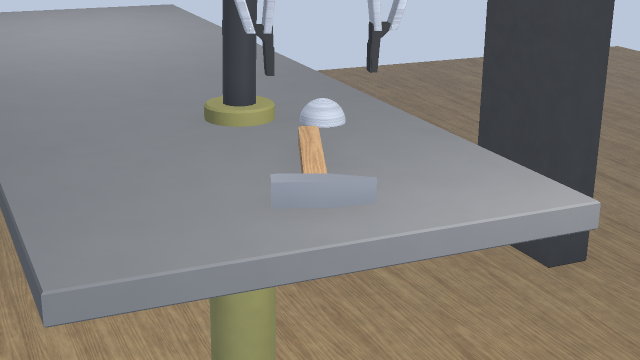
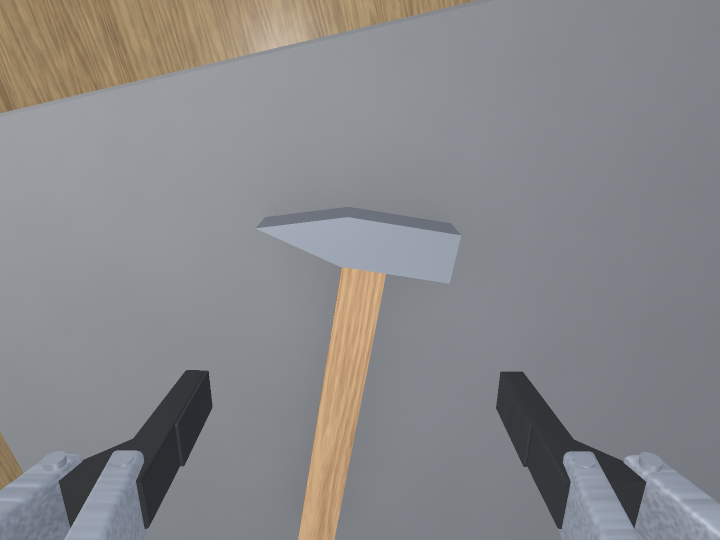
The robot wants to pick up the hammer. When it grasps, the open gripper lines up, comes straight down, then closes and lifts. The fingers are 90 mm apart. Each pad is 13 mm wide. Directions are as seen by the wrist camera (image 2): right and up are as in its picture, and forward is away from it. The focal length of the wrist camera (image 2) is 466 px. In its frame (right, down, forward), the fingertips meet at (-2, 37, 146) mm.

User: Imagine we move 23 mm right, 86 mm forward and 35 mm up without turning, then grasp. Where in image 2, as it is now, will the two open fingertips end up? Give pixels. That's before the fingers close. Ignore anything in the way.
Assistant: (311, 275) and (492, 276)

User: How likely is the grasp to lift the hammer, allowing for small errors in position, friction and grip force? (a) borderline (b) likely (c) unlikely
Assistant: c

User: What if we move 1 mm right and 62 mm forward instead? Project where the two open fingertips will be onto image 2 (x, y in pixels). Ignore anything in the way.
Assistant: (257, 353) and (459, 354)

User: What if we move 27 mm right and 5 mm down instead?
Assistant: (298, 403) and (584, 404)

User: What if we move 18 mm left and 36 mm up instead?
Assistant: (153, 275) and (440, 276)

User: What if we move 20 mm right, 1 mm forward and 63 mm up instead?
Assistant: (274, 187) and (560, 189)
